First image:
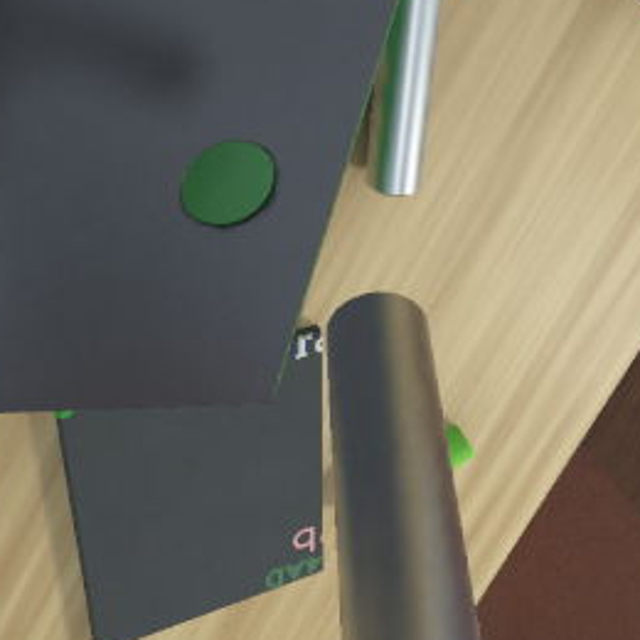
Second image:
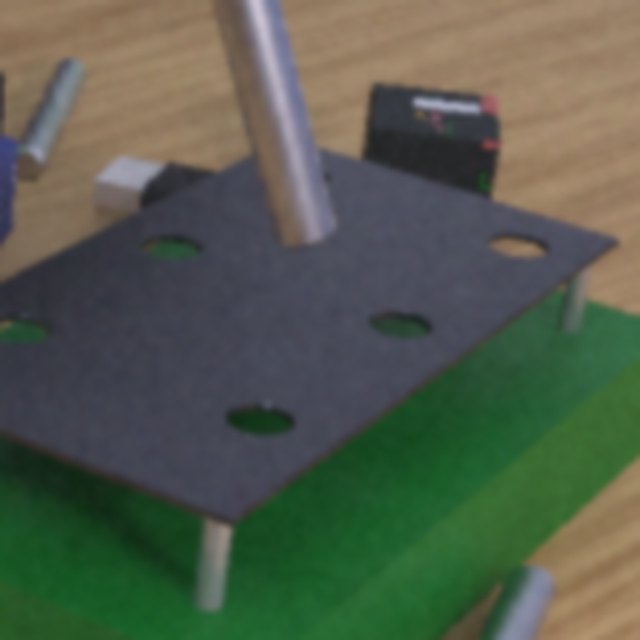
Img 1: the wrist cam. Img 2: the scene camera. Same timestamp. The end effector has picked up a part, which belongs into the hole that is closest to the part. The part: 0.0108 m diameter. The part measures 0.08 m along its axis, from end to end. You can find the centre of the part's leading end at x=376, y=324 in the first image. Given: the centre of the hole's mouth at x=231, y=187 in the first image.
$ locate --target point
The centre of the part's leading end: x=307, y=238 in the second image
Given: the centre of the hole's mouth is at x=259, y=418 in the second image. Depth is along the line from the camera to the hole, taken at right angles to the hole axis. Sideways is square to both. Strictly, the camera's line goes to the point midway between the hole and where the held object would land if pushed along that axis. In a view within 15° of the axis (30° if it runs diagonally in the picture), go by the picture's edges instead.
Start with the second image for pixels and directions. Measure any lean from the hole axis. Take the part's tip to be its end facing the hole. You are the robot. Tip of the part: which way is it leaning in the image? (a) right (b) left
a
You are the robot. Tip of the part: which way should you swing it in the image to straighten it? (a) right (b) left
b
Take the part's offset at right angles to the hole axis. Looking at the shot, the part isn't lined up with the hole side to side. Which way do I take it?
Left
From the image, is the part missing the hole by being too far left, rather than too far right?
No
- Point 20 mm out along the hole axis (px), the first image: x=288, y=266
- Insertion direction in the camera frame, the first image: [-0.50, -0.47, 0.73]
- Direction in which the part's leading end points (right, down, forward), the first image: [-0.16, -0.57, 0.81]
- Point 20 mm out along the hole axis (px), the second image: x=272, y=317
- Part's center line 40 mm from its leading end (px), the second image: x=249, y=14
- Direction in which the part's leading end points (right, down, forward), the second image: [0.29, 0.82, 0.49]
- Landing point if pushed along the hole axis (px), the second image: x=282, y=421
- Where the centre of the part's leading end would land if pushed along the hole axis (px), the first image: x=262, y=175
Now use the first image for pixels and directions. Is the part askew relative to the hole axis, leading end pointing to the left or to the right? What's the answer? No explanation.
Right
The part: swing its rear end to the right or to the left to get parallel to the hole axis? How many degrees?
Right, 20 deg
